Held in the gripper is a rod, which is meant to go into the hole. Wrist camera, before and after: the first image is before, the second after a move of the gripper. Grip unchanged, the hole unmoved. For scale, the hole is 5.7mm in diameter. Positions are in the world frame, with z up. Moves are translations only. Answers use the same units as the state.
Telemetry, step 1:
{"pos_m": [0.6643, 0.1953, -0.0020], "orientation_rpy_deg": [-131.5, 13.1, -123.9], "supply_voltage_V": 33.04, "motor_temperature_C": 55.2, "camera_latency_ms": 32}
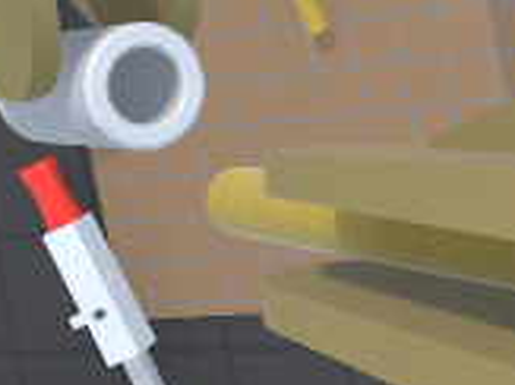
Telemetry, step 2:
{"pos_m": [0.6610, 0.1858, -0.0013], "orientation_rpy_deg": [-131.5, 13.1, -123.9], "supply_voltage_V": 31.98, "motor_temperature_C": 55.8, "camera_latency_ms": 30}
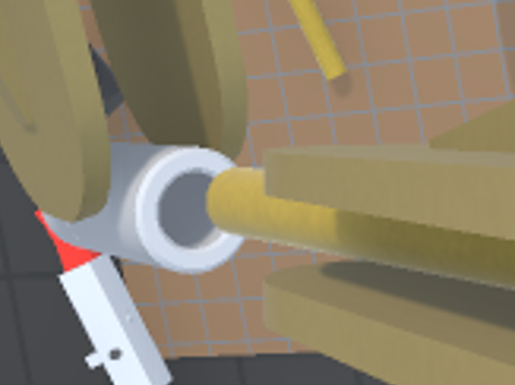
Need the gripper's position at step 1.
[0.6643, 0.1953, -0.0020]

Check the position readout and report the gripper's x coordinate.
0.6610 m
